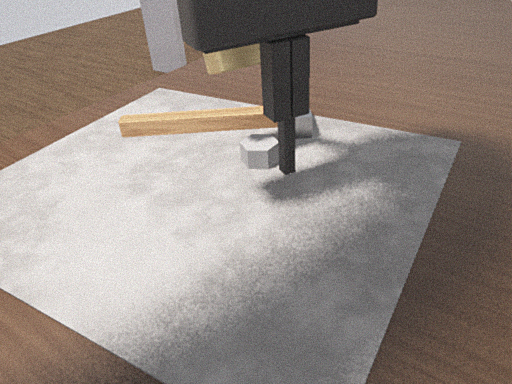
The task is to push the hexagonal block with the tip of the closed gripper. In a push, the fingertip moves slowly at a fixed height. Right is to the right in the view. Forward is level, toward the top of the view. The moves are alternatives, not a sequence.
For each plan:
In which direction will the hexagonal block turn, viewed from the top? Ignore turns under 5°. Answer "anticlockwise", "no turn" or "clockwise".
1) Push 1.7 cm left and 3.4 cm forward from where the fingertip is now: anticlockwise
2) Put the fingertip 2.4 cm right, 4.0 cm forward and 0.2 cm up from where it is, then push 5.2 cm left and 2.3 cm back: clockwise
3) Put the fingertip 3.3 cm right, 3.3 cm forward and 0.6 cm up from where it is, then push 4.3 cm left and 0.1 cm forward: no turn
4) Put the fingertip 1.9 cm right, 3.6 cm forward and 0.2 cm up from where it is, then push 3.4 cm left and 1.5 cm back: clockwise
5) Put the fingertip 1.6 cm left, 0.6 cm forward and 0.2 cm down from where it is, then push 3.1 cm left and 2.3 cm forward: clockwise
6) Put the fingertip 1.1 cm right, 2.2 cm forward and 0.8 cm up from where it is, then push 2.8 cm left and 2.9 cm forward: anticlockwise
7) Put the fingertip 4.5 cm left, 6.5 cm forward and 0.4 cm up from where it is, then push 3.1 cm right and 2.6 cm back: clockwise
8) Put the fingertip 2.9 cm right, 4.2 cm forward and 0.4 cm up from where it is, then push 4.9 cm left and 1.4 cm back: clockwise
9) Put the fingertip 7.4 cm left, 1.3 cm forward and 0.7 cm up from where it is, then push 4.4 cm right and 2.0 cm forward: no turn
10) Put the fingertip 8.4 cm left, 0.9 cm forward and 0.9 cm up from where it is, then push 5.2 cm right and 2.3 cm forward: no turn
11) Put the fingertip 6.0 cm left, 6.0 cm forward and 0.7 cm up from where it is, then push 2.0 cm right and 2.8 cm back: anticlockwise
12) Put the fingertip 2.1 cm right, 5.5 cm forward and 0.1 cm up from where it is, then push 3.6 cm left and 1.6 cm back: no turn
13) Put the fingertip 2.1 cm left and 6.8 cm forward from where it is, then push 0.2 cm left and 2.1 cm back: no turn
